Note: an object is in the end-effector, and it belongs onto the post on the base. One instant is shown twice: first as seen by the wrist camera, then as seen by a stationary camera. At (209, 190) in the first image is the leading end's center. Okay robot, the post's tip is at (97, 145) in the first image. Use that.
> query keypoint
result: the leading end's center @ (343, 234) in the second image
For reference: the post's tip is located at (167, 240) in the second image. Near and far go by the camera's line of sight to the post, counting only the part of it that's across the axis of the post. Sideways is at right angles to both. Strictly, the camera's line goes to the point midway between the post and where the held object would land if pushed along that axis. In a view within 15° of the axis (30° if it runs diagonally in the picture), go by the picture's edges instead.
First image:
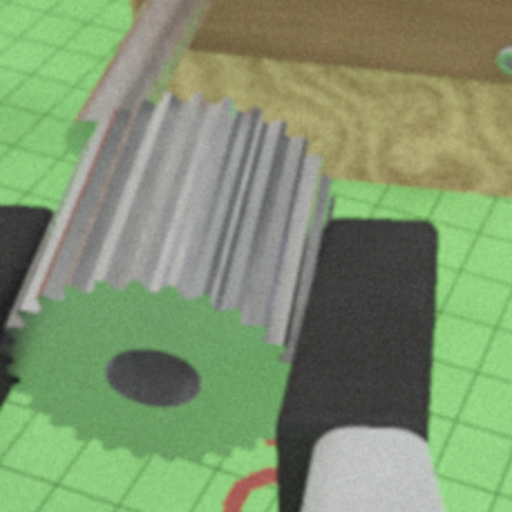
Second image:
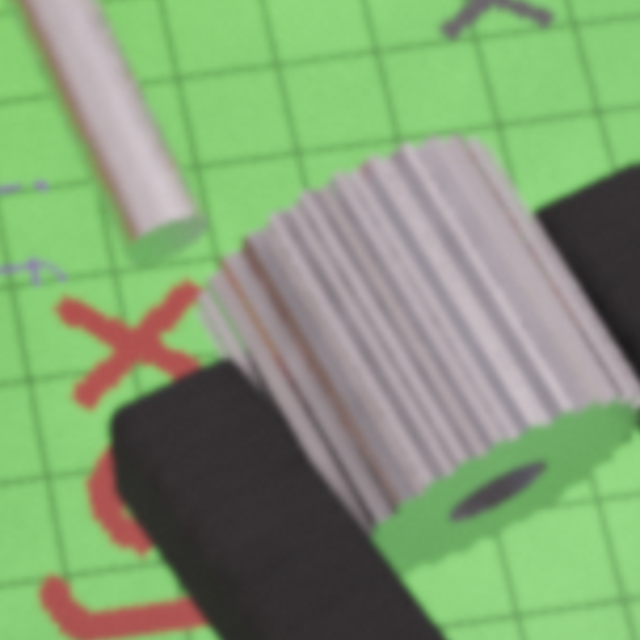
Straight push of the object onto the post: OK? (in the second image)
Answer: No. Swing the object's rear end 4° to the left and 2° nearer to the camera, pivoting on its leading end. Shift the object 10.4 mm to the left and 3.7 mm nearer to the camera. Then push it straight on.
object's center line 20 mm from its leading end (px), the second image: (497, 491)
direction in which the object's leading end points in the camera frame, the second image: [-0.43, -0.83, 0.36]
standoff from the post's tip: 3.5 mm
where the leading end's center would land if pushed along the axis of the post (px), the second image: (320, 189)
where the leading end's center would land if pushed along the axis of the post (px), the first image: (221, 163)
